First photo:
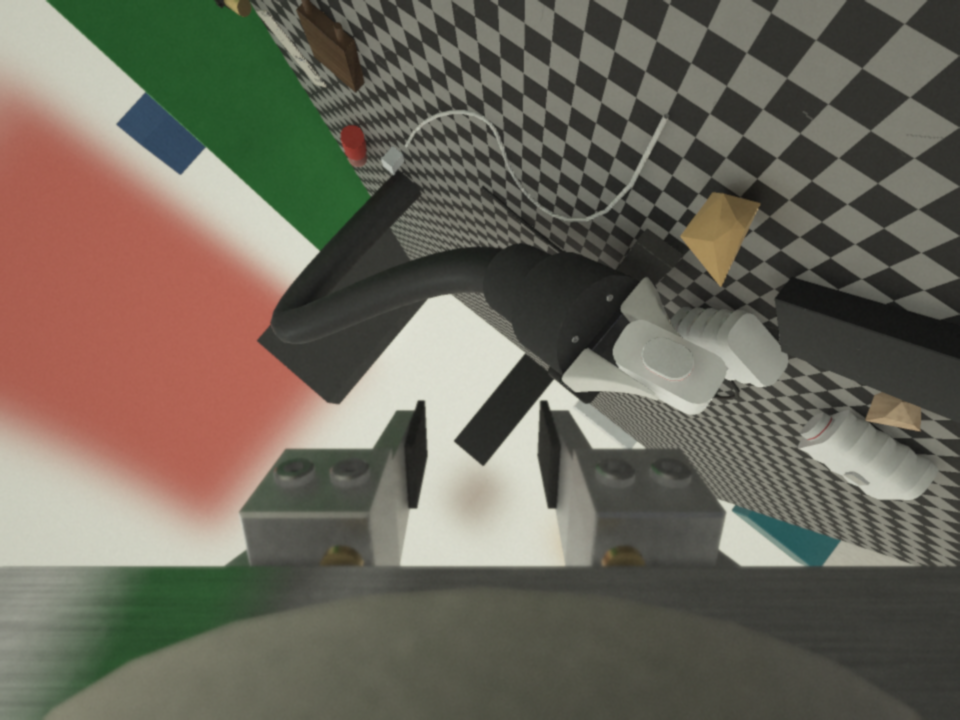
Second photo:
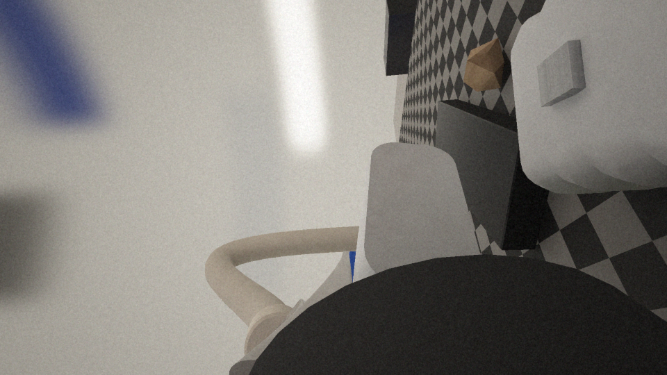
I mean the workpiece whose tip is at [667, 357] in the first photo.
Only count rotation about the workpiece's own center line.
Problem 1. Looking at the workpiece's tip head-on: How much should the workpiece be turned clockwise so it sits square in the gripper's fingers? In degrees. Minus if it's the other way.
8
